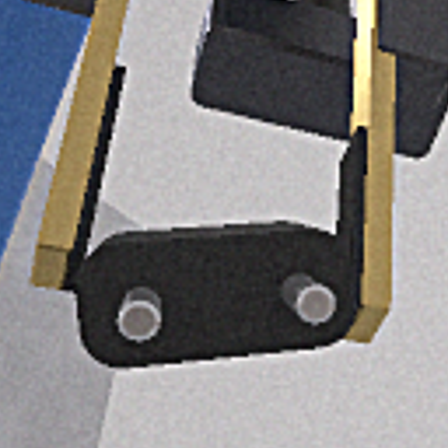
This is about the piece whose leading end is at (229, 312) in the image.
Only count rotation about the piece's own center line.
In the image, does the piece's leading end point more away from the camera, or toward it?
toward
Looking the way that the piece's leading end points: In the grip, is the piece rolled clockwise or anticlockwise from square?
clockwise
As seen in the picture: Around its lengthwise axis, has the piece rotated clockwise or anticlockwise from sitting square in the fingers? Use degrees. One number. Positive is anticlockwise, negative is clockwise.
16.2
